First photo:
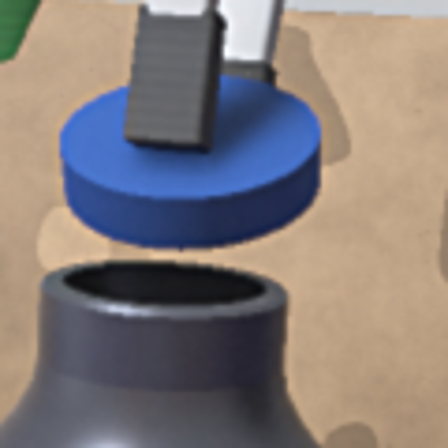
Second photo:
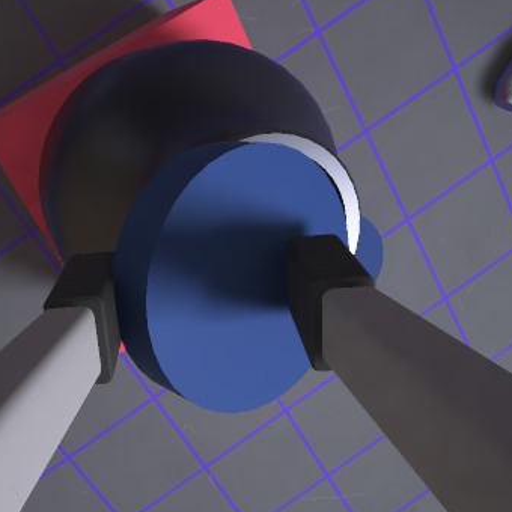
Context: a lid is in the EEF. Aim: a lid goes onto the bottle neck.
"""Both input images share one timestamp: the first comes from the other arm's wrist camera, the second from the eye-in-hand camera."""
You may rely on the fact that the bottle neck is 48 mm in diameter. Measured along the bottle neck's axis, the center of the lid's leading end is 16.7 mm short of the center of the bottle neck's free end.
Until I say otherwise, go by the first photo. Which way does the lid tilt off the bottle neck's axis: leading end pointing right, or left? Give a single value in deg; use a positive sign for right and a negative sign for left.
5
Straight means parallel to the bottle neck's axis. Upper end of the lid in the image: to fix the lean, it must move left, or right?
right
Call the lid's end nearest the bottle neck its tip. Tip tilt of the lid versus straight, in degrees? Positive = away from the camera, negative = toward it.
+21°
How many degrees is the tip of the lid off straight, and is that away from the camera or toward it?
21°, away from the camera
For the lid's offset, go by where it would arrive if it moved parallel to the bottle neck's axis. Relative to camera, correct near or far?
Near
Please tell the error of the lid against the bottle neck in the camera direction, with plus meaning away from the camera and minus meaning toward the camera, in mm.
+17 mm
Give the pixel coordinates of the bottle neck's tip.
(165, 283)
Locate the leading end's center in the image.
(192, 184)
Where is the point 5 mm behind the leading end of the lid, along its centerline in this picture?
(191, 161)
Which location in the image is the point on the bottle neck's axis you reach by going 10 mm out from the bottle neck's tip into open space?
(167, 231)
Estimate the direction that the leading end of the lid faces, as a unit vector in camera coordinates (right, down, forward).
[0.03, 0.83, 0.56]
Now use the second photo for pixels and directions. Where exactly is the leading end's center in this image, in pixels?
(218, 271)
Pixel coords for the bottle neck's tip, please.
(268, 235)
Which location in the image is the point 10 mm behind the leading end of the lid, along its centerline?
(253, 280)
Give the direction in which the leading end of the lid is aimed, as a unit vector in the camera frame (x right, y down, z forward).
[-0.55, -0.19, 0.81]
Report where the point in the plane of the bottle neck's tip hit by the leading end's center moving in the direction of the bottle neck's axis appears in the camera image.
(193, 252)
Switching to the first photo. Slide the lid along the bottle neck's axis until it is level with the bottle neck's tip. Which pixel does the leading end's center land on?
(188, 266)
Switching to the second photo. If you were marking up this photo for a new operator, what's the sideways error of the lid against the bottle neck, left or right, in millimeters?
Left, 18 mm
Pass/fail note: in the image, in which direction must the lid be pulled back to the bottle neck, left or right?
Right
